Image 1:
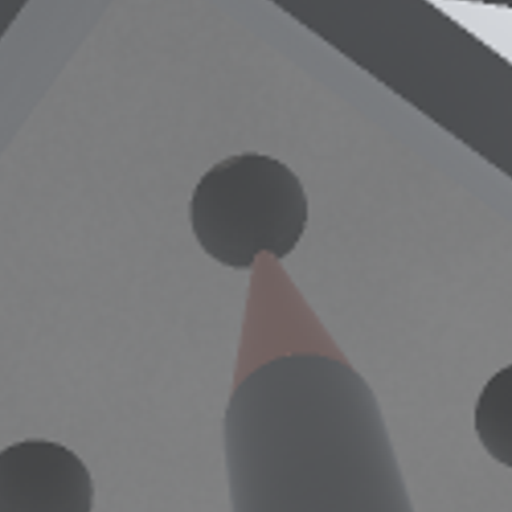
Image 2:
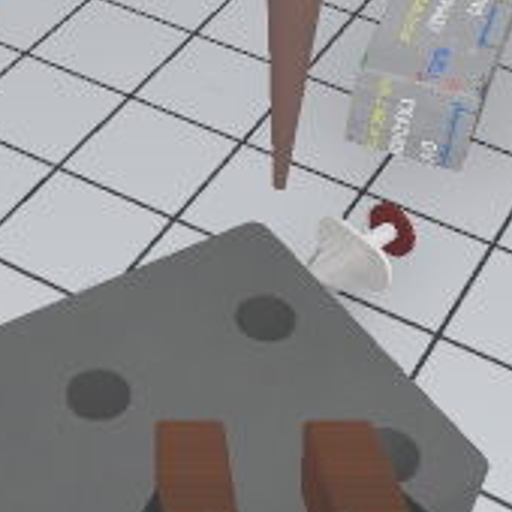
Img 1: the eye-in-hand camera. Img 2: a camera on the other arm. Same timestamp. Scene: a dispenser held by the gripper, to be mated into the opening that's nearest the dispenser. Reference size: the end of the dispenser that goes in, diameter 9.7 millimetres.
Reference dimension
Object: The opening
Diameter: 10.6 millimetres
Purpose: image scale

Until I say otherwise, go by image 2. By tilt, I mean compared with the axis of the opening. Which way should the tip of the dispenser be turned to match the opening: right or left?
Left
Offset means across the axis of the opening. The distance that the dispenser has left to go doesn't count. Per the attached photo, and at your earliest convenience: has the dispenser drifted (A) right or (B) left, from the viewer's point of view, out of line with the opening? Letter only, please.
B
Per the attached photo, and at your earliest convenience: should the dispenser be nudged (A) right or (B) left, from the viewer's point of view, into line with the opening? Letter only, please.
A
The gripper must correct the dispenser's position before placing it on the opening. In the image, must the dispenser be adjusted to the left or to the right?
To the right
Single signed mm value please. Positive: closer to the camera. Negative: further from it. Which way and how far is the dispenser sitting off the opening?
-2.0
